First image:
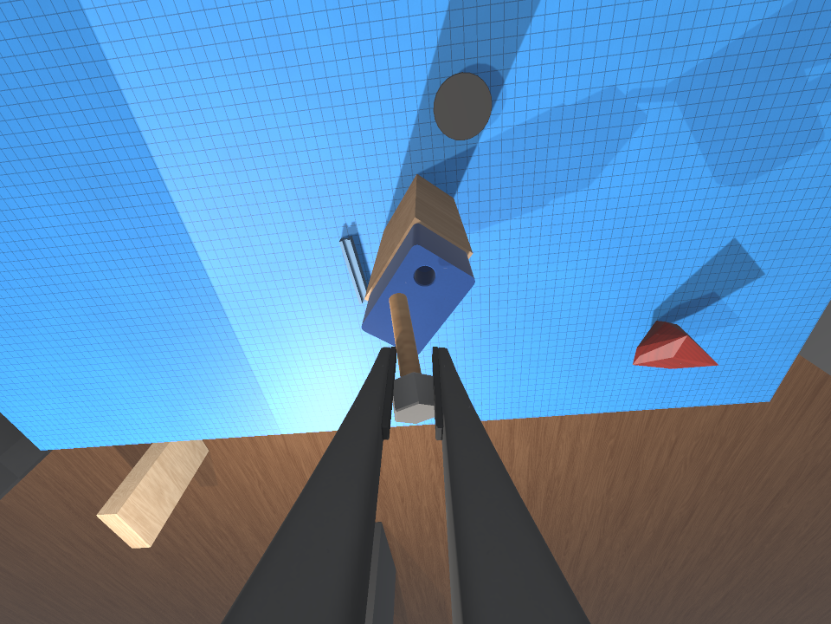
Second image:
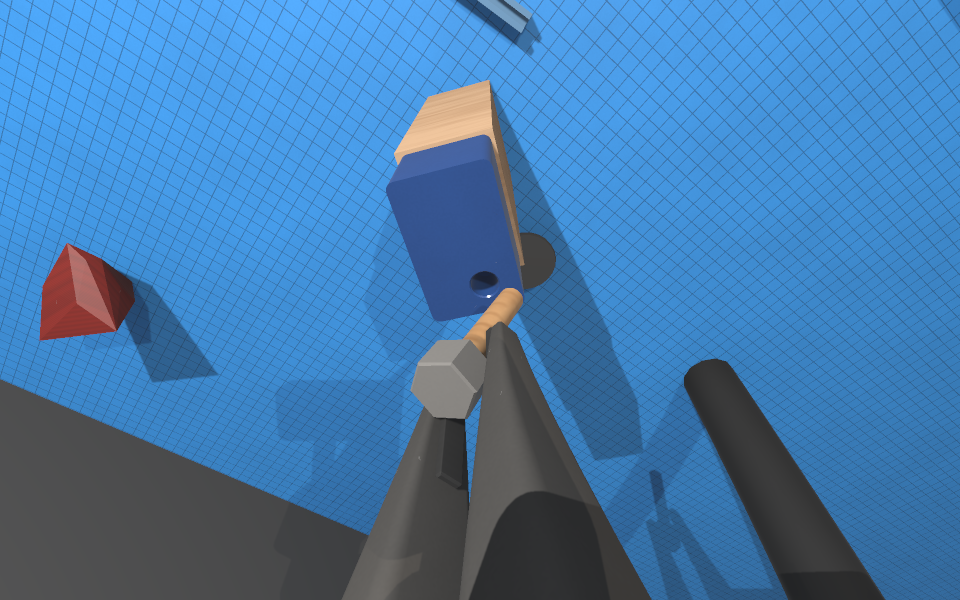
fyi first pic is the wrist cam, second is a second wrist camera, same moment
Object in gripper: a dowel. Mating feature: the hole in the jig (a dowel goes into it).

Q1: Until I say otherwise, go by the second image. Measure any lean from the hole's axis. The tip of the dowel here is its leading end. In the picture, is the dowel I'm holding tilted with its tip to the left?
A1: No
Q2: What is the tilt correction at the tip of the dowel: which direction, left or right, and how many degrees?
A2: Left, 20°
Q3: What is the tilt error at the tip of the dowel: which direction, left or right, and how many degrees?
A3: Right, 20°
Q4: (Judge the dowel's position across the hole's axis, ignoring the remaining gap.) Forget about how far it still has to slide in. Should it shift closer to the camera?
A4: No
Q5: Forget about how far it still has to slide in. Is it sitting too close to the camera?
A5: Yes
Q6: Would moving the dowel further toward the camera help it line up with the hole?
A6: No
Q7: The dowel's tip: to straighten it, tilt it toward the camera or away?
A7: Toward, by 7°.
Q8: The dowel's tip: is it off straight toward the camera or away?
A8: Away, by 7°.
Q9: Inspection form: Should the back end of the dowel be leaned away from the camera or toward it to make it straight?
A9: The back end should be leaned 7° away from the camera.
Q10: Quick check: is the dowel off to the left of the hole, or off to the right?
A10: It's off to the right.
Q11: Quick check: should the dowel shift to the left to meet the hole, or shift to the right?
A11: It should shift to the left.
